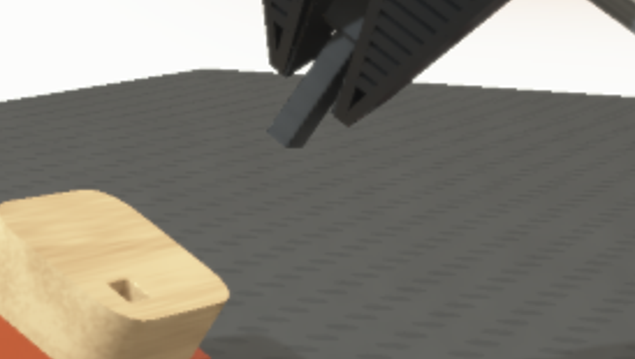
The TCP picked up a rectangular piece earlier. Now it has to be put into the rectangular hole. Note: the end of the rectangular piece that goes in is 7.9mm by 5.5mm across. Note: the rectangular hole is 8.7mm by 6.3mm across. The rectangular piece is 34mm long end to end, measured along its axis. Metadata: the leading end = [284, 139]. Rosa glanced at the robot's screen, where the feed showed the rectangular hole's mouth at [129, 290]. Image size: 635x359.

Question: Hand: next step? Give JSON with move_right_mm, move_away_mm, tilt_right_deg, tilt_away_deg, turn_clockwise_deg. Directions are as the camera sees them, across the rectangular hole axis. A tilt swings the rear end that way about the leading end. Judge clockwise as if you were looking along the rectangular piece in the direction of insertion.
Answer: {"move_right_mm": -10.6, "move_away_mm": -8.0, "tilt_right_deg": -3, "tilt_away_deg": -3, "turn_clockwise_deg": 0}

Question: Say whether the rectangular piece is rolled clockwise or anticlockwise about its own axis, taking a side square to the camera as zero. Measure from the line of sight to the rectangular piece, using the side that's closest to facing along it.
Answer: Clockwise

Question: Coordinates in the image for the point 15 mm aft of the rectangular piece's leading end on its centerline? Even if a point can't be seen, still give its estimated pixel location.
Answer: [329, 74]

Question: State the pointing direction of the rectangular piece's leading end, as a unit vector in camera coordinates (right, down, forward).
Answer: [-0.48, 0.74, 0.47]

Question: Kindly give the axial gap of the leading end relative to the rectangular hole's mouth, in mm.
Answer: 39.4

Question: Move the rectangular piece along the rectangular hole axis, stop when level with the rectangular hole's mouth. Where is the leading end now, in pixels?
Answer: [183, 304]
